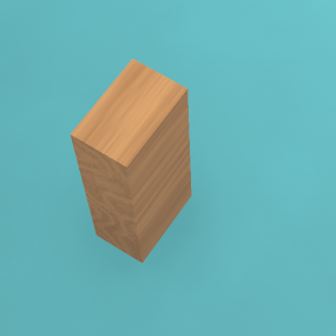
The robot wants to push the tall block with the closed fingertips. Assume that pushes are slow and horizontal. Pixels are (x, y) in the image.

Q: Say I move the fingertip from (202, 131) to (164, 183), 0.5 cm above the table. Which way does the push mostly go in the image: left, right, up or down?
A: down

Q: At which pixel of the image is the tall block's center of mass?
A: (137, 168)

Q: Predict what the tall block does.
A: It slides along with almost no turn.
